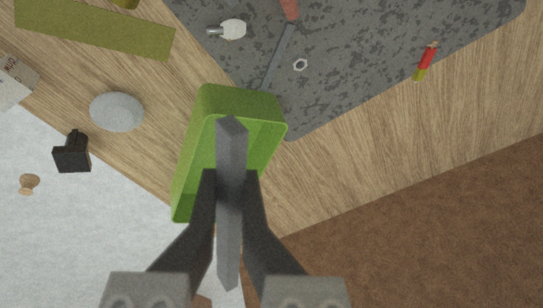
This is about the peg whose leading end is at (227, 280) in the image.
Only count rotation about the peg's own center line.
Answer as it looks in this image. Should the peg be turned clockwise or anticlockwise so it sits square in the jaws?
clockwise
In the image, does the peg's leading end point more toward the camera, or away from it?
away
